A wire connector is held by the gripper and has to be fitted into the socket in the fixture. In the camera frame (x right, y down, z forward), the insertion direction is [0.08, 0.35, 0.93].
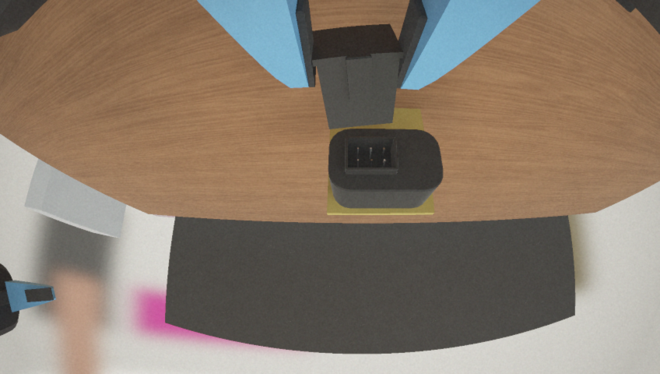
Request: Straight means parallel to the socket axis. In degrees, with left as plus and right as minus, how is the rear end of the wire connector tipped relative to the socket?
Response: +2°
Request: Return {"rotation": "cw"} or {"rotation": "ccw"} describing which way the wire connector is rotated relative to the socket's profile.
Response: {"rotation": "ccw"}
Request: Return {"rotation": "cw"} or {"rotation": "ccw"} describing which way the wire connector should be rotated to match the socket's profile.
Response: {"rotation": "cw"}
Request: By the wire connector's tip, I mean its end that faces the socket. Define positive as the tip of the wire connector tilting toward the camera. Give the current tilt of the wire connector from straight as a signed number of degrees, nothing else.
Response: 4
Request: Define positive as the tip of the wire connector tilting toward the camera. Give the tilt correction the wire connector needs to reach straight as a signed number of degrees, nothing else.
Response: -4
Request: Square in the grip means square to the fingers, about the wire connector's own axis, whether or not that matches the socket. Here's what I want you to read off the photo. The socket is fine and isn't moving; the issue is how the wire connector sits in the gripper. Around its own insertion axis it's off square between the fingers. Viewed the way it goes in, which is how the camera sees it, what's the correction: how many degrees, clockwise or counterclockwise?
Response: 4 degrees clockwise
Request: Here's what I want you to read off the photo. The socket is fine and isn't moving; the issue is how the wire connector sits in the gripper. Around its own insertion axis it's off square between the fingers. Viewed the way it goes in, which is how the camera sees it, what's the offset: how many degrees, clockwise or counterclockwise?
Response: 4 degrees counterclockwise
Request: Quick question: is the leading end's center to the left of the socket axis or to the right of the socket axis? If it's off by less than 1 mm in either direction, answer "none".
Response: left
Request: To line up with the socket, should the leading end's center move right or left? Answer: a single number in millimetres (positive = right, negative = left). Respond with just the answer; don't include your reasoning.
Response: 6
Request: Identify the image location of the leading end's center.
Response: [358, 110]
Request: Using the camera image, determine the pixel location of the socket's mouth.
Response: [371, 152]
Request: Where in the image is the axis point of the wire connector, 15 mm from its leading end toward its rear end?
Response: [356, 77]
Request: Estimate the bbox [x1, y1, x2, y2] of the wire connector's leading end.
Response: [326, 93, 392, 130]
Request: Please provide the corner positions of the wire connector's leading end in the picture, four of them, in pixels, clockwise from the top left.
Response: [326, 99], [384, 93], [392, 123], [329, 130]
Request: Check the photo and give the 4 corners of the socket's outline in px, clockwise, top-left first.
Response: [347, 138], [393, 138], [395, 167], [347, 167]
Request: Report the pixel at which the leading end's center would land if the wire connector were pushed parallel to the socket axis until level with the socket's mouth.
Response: [357, 152]
